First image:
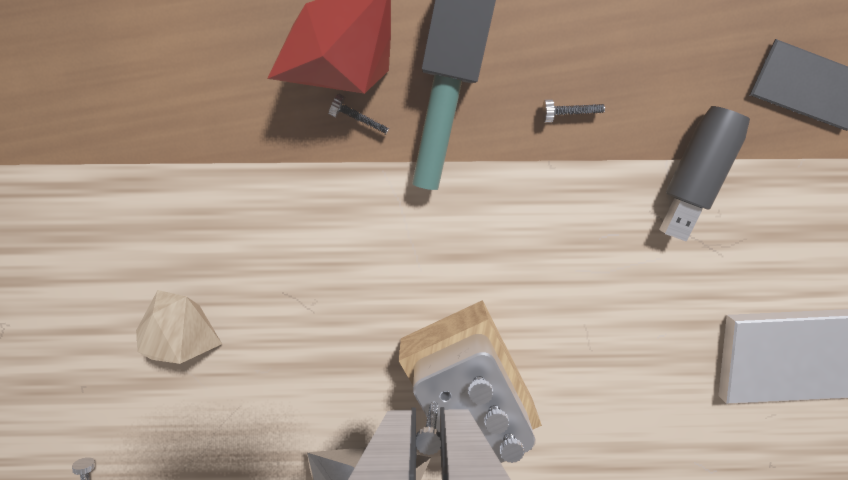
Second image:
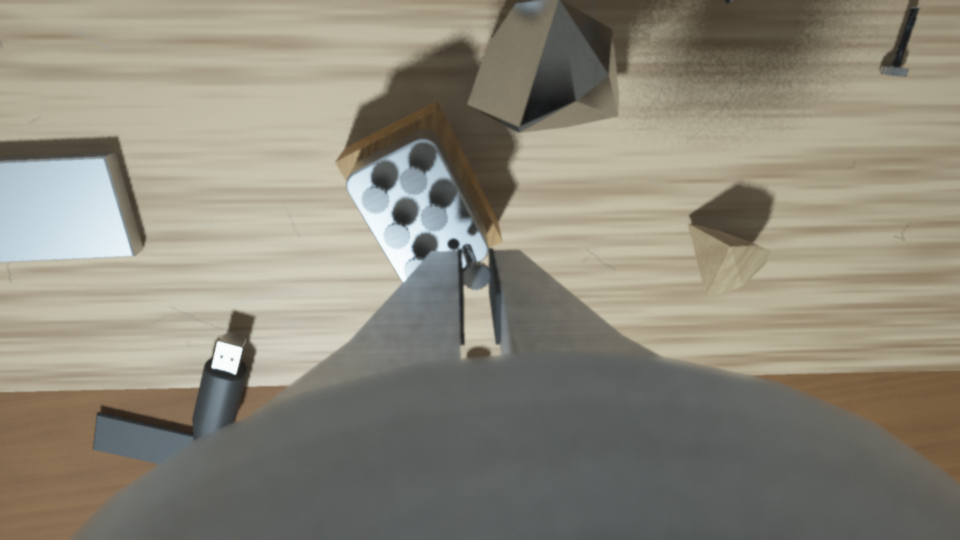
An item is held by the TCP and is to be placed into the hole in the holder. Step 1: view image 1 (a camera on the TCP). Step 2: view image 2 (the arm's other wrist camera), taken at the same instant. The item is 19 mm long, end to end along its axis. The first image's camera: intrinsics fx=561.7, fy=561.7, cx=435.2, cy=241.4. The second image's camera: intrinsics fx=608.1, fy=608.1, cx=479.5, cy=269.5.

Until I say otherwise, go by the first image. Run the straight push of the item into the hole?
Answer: No. Tilt the item's back end 6.0° to the right, pivoting on its leading end. Move the item 4 mm to the right. Then push it straight in.
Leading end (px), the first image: (434, 405)
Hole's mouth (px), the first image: (445, 396)
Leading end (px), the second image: (466, 247)
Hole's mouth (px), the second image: (453, 244)
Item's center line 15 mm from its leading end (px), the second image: (474, 270)
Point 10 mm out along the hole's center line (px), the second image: (453, 258)
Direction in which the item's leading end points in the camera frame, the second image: [-0.15, -0.42, 0.90]
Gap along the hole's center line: 4 mm
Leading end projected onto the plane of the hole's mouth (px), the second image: (466, 242)
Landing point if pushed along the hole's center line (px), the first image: (433, 398)
